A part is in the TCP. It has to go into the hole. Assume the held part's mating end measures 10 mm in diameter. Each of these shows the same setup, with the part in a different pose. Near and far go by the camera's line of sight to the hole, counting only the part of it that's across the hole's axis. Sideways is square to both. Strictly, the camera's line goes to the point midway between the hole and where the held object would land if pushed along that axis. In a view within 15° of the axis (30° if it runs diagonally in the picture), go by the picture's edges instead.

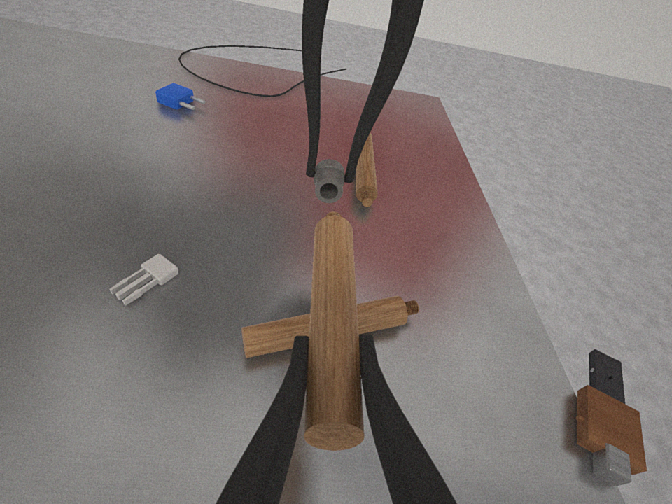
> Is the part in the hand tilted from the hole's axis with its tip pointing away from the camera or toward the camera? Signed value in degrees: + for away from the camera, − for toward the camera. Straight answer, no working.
2.7
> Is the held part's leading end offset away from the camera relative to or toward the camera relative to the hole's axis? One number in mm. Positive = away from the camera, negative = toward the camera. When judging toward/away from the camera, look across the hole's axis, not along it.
2.4
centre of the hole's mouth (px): (328, 191)
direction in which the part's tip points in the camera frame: [0.00, -0.60, 0.80]
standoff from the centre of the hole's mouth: 25.6 mm

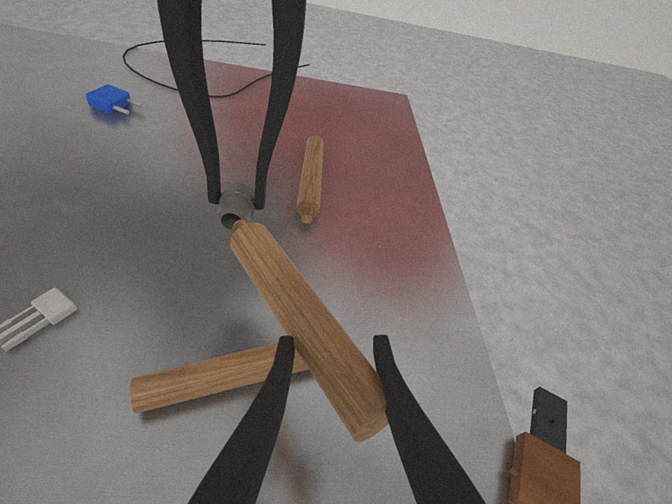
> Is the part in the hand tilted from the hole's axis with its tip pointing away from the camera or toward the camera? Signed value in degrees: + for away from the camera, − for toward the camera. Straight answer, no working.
15.3
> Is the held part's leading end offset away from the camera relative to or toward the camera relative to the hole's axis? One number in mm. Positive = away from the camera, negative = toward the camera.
-2.5
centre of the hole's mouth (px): (231, 221)
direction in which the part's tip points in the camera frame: [-0.53, -0.54, 0.66]
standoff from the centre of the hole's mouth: 4.7 mm
